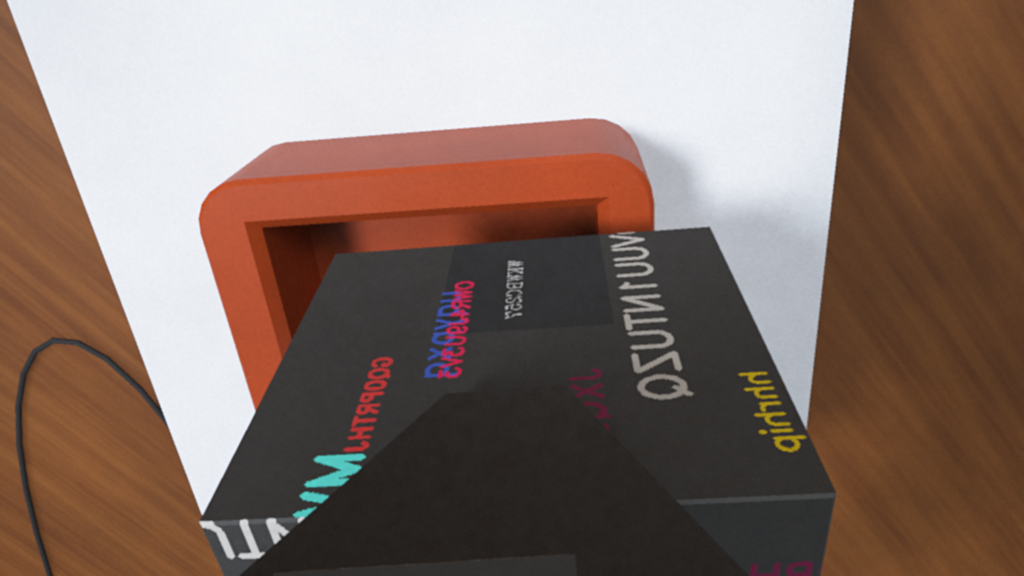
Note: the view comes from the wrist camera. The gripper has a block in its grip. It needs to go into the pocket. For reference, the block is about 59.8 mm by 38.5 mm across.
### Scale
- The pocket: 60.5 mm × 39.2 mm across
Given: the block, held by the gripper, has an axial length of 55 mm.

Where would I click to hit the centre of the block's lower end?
[529, 338]
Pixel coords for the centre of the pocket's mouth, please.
[439, 318]
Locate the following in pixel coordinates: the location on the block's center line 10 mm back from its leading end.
[528, 374]
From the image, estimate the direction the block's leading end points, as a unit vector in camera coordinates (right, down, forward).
[0.03, -0.51, 0.86]
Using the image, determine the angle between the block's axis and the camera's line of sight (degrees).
34.9
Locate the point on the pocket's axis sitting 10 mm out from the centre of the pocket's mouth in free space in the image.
[430, 346]
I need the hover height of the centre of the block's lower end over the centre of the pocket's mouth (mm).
9
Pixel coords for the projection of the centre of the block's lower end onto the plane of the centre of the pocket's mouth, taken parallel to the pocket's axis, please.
[531, 313]
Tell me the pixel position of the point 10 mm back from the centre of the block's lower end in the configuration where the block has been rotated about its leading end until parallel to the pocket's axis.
[526, 370]
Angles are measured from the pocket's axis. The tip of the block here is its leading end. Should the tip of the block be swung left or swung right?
It should be swung right.
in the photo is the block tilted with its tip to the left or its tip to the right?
left
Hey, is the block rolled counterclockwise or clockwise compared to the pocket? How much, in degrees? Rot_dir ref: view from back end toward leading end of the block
0.0°
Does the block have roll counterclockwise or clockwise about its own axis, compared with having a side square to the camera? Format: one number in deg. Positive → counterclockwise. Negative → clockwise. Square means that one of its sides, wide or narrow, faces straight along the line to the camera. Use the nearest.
5.5
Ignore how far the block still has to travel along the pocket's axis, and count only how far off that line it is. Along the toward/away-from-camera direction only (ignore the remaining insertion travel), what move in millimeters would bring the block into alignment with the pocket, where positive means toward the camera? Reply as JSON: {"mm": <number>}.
{"mm": -5}
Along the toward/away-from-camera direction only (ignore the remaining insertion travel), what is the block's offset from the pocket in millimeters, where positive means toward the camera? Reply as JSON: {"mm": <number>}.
{"mm": 5}
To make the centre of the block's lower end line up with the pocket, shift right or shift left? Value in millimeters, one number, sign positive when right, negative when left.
-17
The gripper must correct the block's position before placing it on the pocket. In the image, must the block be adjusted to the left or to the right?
To the left
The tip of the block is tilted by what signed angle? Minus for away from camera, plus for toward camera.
+3.8°
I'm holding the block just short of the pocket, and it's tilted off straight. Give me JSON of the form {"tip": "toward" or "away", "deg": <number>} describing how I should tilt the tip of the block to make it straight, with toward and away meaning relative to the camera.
{"tip": "away", "deg": 3.8}
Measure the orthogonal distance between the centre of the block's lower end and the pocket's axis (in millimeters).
17
